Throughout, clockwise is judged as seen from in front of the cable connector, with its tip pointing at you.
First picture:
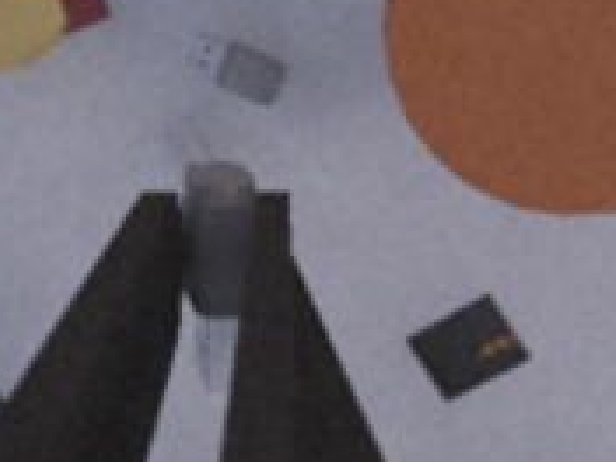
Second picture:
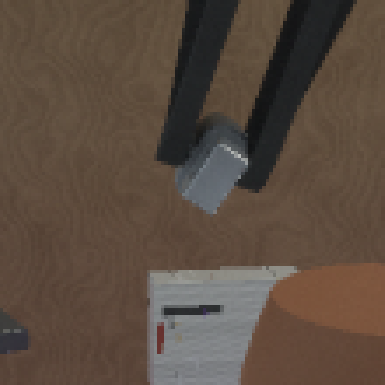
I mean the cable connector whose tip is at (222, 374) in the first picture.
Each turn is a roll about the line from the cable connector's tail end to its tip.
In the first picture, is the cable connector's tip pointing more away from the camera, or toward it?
away

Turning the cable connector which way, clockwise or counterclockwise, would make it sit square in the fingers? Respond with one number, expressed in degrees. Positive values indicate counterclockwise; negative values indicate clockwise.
+15
